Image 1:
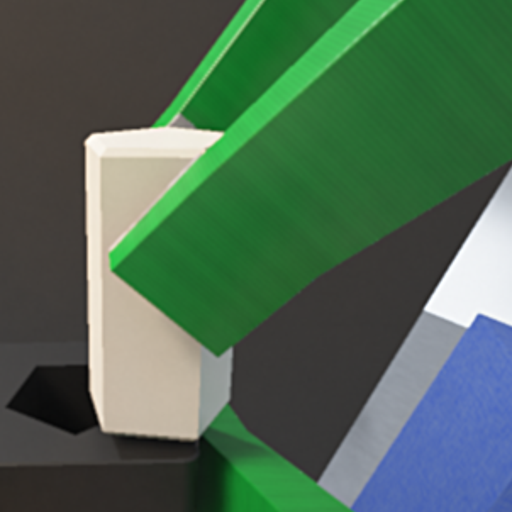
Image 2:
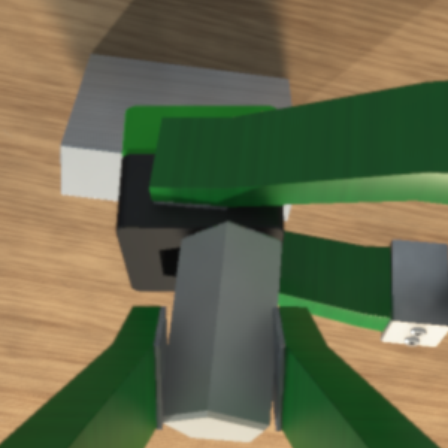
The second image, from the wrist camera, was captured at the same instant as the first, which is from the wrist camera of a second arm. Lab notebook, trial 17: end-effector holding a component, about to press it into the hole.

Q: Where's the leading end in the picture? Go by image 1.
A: (156, 410)
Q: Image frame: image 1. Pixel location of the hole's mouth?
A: (75, 393)
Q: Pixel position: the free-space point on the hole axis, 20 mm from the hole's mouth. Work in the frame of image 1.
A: (71, 287)
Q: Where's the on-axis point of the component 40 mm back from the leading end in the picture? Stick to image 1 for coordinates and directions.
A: (160, 160)
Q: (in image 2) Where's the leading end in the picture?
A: (233, 244)
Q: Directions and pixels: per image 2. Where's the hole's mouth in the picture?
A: (201, 263)
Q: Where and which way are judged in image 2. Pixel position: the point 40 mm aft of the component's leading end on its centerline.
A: (216, 415)
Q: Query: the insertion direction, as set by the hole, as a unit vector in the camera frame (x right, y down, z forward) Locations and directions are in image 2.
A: [0.02, -0.89, 0.45]
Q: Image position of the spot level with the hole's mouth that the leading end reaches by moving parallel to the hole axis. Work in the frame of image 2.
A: (233, 239)
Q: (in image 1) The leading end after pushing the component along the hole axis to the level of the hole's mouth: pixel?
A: (156, 417)
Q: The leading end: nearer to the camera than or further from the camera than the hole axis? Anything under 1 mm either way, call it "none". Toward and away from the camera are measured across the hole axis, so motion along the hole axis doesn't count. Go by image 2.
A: Nearer
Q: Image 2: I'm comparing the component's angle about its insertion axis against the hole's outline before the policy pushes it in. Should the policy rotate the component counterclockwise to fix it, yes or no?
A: No.
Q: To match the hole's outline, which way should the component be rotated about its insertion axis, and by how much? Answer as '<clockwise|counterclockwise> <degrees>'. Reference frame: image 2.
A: clockwise 25
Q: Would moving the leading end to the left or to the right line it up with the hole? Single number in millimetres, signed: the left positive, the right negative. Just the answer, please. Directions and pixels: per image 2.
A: 7.7
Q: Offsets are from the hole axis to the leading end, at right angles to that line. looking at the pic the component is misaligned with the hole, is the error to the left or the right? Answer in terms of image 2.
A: to the right
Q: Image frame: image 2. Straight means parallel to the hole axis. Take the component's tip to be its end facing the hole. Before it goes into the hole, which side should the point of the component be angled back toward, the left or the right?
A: It should be angled back toward the left.
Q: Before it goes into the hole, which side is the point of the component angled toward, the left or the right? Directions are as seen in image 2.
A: It's angled toward the right.
